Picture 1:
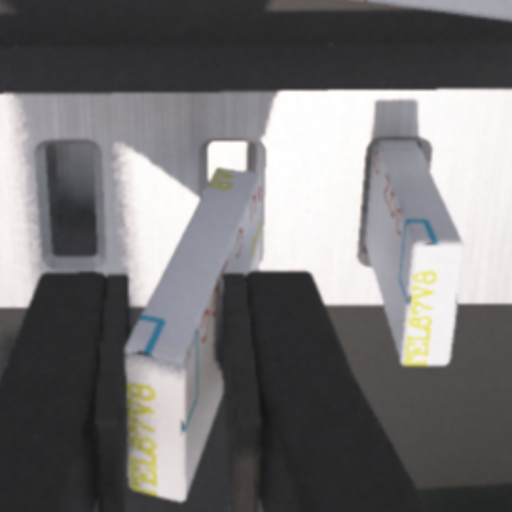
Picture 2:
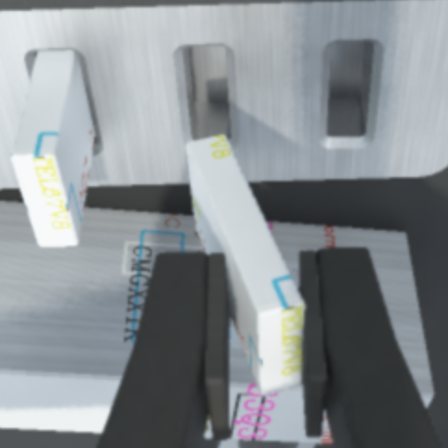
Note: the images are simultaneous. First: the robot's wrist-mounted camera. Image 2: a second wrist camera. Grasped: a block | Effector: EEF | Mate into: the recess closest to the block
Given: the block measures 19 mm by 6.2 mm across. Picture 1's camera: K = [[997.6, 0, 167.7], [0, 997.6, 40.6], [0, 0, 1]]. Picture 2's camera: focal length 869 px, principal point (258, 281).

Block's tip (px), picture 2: (209, 182)
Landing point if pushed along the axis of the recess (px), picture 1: (231, 174)
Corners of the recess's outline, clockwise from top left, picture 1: (209, 146), (257, 146), (254, 261), (208, 261)

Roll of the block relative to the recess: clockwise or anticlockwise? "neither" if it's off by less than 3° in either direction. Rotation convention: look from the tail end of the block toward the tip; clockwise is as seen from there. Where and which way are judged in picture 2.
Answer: neither
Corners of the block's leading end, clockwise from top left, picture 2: (185, 141), (224, 132), (230, 219), (195, 228)
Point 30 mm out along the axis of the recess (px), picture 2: (203, 231)
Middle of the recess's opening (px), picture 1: (232, 205)
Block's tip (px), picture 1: (237, 230)
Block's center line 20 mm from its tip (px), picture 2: (246, 270)
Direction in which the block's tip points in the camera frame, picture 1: [0.29, -0.39, 0.87]
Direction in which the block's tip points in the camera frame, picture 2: [-0.31, -0.72, 0.62]

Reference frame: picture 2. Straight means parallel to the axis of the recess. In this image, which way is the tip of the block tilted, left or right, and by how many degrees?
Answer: Left, 17 degrees

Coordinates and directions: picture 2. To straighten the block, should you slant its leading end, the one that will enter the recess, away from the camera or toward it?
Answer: toward
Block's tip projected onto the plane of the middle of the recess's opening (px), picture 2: (210, 126)
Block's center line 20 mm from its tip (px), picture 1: (196, 328)
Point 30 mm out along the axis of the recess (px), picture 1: (246, 343)

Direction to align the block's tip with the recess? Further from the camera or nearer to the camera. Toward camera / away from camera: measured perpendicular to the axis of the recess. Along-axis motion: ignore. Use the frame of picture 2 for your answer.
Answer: Nearer

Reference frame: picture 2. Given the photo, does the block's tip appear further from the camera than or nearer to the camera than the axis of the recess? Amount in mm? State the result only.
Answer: 5 mm further
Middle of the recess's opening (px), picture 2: (207, 101)
